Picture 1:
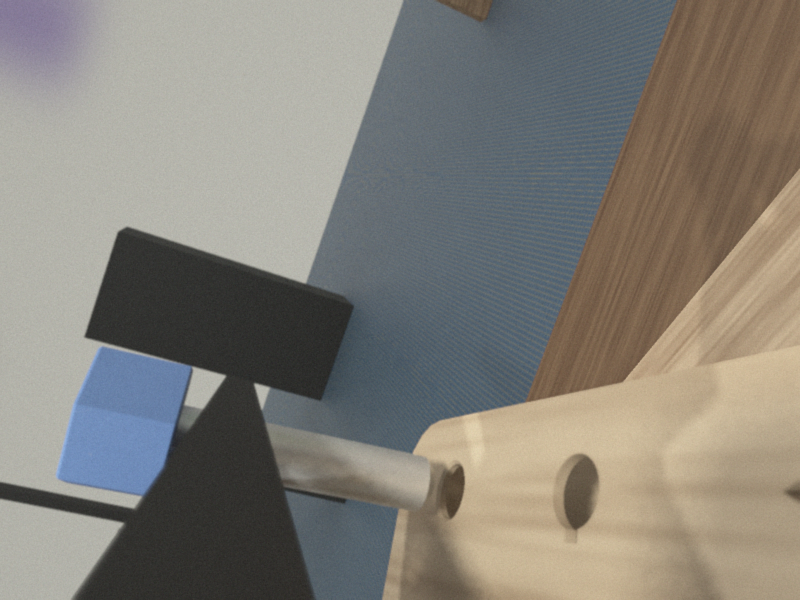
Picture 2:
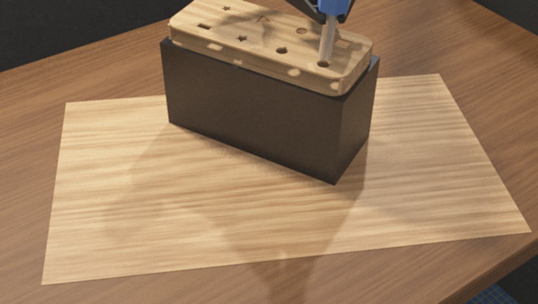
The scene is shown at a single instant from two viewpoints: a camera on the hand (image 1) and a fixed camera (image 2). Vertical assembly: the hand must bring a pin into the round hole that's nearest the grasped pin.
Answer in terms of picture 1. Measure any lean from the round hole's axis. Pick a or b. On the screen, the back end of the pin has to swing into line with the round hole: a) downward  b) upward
b

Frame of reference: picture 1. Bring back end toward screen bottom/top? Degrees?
Toward screen top, 2°

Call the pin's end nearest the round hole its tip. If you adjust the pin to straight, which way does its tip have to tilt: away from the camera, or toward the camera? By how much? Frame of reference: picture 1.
Away from the camera, 4 degrees
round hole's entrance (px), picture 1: (450, 490)
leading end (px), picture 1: (427, 485)
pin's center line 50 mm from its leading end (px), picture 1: (182, 435)
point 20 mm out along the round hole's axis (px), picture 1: (361, 469)
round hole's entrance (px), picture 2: (323, 63)
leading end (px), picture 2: (324, 58)
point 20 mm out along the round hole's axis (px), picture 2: (325, 44)
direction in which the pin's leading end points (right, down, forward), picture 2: [-0.08, 0.74, 0.66]
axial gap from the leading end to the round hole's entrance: 5.3 mm
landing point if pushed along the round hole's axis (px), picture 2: (323, 63)
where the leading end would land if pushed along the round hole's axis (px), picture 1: (449, 490)
